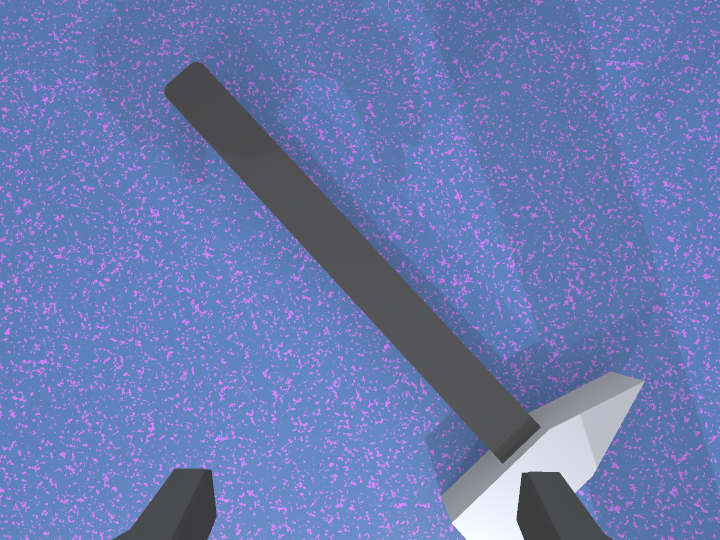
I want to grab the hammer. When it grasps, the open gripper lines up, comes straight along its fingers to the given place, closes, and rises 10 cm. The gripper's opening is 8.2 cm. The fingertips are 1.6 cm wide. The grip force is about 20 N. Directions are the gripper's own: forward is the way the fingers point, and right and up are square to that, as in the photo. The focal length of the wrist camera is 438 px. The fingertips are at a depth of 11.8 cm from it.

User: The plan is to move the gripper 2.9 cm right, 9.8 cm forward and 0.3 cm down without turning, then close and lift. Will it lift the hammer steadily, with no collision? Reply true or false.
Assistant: false
